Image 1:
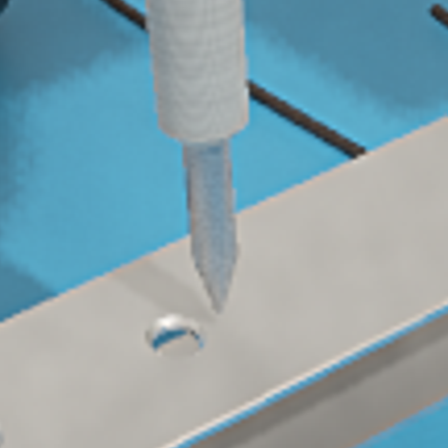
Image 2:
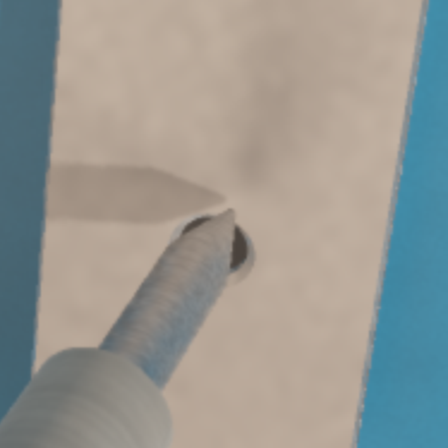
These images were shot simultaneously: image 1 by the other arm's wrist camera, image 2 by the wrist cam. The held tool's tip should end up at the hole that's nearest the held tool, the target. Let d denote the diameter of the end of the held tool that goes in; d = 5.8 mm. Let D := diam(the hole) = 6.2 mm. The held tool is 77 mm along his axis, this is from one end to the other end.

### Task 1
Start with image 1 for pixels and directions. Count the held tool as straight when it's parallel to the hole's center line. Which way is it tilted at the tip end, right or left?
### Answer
right

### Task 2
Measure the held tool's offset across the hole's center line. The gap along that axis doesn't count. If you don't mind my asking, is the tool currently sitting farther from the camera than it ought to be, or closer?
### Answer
farther

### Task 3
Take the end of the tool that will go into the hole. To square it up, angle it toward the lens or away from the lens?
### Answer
Away from the lens

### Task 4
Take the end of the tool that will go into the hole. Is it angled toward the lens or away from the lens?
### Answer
Toward the lens

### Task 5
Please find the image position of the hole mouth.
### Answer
(175, 336)

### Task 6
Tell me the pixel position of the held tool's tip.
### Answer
(220, 313)

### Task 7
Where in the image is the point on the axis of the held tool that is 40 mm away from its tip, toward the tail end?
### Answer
(195, 24)

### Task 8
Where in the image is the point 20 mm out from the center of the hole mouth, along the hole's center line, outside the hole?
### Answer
(178, 212)

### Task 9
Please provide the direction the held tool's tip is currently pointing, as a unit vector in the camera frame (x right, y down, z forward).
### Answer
[0.10, 0.82, 0.56]

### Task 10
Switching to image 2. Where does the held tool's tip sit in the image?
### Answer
(231, 212)

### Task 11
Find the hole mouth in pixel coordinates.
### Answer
(211, 251)

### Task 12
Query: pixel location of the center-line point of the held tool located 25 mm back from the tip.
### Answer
(117, 389)

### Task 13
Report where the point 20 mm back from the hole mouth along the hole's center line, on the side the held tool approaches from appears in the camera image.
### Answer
(163, 398)

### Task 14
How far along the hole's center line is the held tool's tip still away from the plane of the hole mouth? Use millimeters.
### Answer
2.1 mm

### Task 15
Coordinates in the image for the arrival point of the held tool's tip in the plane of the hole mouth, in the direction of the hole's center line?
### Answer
(235, 199)

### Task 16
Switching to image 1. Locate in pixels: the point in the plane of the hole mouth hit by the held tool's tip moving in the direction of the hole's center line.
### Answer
(219, 325)

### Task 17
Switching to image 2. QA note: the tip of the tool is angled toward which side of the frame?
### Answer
Right

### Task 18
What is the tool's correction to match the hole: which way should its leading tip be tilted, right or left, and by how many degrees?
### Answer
Left, 9.1 degrees
